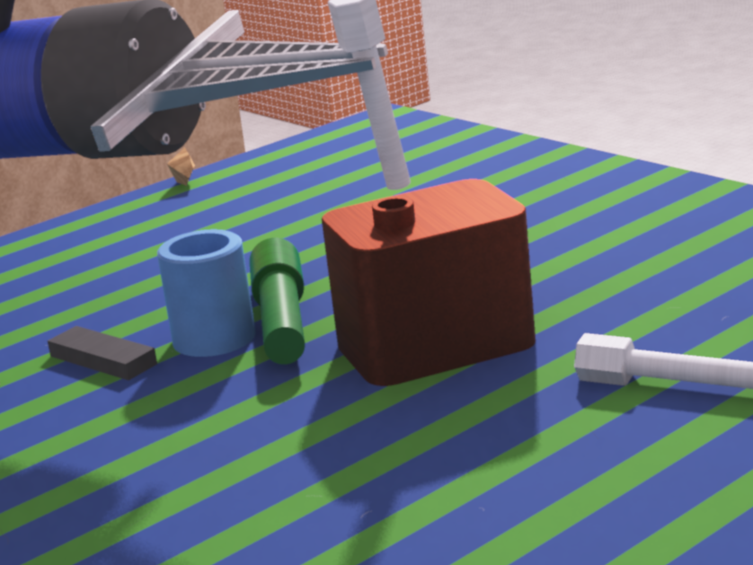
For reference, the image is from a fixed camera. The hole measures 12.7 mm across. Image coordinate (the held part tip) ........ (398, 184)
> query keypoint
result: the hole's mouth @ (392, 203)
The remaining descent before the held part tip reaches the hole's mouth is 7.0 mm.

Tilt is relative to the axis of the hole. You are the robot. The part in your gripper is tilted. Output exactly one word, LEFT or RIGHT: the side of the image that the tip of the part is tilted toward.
RIGHT
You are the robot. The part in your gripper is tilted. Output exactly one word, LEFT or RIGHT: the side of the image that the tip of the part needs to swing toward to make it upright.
LEFT
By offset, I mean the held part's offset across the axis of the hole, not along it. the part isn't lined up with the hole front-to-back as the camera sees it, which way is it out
back, away from the camera
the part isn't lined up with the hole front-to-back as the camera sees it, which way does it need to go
forward, toward the camera
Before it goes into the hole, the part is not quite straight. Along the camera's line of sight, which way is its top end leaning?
Toward the camera
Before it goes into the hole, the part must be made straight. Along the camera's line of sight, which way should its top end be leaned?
Away from the camera
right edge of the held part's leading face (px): (410, 181)
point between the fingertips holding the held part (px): (379, 56)
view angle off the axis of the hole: 70°
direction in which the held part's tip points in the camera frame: [0.24, 0.87, 0.43]
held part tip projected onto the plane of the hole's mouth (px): (400, 200)
